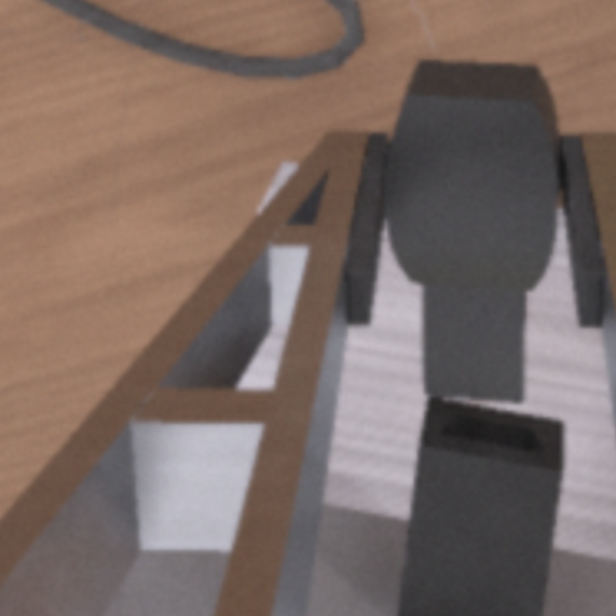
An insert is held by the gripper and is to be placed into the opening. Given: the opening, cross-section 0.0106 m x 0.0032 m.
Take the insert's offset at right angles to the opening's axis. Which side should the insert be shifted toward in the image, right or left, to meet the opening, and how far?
Right, 2.5 mm

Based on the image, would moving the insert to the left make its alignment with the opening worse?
Yes

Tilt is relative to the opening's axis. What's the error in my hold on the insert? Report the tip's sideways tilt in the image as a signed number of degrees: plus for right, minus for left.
6.4°

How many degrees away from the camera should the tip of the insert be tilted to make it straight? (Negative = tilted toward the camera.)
-4.1°
